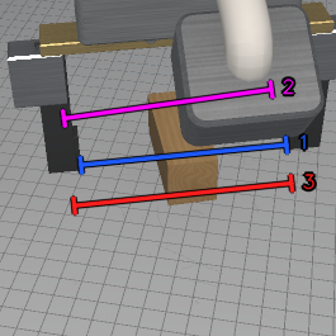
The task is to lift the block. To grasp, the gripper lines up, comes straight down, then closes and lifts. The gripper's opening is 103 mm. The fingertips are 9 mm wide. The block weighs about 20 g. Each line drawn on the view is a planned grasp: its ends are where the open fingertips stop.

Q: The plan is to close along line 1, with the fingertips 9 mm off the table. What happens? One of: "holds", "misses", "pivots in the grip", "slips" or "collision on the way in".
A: holds
